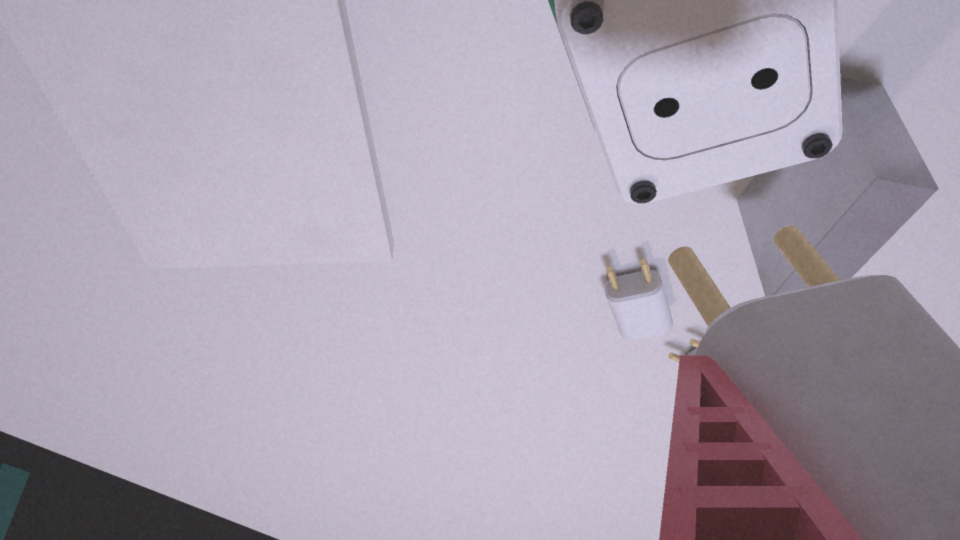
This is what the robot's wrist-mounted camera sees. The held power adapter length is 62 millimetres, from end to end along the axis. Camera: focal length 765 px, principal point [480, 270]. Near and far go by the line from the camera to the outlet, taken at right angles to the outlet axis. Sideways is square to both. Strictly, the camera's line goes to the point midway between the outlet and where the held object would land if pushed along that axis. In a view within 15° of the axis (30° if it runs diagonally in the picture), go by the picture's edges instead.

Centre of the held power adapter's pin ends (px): [732, 243]
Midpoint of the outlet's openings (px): [714, 93]
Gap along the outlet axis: 39.2 mm
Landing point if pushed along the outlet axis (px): [690, 94]

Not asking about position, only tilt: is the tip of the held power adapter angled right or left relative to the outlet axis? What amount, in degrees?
Left, 16°

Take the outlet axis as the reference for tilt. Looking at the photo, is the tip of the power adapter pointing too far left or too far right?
It's pointing too far left.

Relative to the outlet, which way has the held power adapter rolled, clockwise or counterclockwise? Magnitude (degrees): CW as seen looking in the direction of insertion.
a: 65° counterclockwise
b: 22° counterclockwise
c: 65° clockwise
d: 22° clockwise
d

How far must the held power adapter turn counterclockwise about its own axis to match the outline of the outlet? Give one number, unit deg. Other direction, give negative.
22
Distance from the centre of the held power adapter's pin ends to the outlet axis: 4.7 mm
